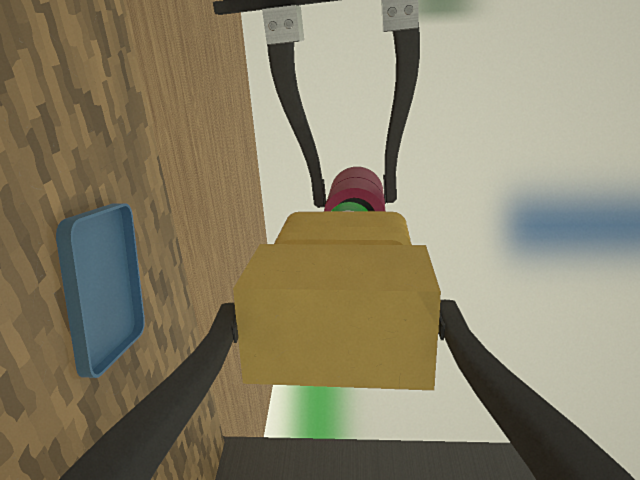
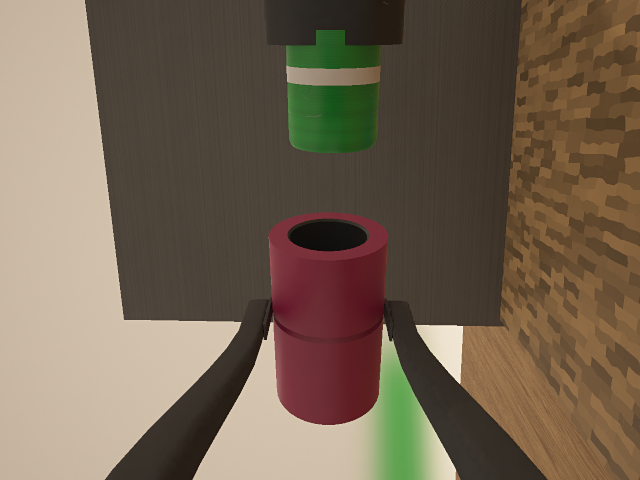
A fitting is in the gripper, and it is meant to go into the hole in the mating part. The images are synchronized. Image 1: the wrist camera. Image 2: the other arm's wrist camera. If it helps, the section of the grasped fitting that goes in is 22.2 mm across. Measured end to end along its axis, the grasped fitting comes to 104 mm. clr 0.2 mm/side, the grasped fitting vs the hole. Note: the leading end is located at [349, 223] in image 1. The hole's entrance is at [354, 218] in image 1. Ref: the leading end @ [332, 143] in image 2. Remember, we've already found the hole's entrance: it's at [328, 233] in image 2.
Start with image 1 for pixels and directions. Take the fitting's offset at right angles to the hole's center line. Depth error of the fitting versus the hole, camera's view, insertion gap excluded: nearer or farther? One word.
nearer
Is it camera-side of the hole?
Yes.
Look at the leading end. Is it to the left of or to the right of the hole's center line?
Left
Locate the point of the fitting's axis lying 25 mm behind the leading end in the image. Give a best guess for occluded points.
[347, 241]
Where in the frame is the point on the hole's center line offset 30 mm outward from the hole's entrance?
[352, 237]
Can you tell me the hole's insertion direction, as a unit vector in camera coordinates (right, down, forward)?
[0.10, -0.35, 0.93]
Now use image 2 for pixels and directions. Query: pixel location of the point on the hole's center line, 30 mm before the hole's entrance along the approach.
[328, 130]
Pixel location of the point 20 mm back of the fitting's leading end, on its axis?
[333, 59]
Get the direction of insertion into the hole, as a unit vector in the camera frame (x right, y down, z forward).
[0.00, 0.91, 0.41]
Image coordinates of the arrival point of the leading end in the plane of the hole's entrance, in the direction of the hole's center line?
[332, 243]
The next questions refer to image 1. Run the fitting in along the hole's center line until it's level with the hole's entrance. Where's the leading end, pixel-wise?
[351, 207]
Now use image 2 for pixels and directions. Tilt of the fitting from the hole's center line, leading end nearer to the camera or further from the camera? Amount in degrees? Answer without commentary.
0 deg
